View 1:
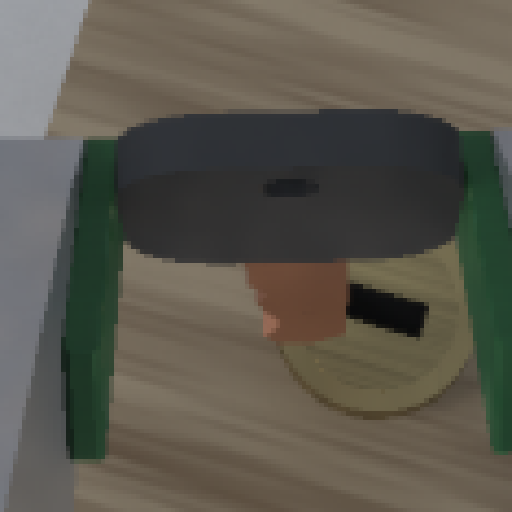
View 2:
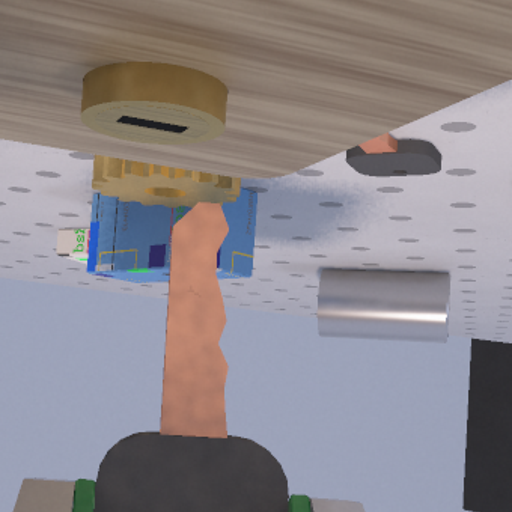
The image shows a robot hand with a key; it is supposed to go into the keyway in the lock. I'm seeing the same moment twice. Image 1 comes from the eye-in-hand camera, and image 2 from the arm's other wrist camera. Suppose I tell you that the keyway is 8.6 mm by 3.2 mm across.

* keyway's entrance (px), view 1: x=377, y=308
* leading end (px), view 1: x=294, y=327
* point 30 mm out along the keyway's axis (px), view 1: x=394, y=236
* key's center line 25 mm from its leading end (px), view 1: x=291, y=246
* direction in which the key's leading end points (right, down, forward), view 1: [0.03, 0.40, 0.92]
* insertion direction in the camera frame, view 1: [0.01, 0.34, 0.94]
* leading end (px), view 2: x=208, y=204
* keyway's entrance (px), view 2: x=152, y=124
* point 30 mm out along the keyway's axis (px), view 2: x=133, y=368
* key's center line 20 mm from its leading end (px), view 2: x=198, y=372
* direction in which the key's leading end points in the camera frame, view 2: [0.06, -1.00, 0.00]
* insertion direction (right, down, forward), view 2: [0.07, -0.99, 0.07]
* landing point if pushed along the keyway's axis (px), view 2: x=214, y=121
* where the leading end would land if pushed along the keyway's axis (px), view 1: x=293, y=347

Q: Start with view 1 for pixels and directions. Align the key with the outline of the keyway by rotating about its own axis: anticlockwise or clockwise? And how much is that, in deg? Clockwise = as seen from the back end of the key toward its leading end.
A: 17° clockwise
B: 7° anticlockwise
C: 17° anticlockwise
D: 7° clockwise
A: A

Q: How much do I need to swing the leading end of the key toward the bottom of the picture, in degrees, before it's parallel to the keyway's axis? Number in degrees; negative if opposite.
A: -4

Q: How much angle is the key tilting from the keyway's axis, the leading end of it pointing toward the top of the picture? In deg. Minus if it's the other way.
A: -4

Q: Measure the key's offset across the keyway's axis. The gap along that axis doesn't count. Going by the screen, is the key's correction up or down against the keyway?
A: The correction is up on the screen.

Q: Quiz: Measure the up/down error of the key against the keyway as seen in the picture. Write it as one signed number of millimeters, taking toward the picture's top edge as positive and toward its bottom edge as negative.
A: -3.4 mm

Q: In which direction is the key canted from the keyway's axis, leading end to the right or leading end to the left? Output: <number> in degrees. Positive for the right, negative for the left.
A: +1

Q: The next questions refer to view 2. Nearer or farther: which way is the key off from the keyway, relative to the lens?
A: Nearer

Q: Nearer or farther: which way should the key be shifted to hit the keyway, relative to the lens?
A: Farther
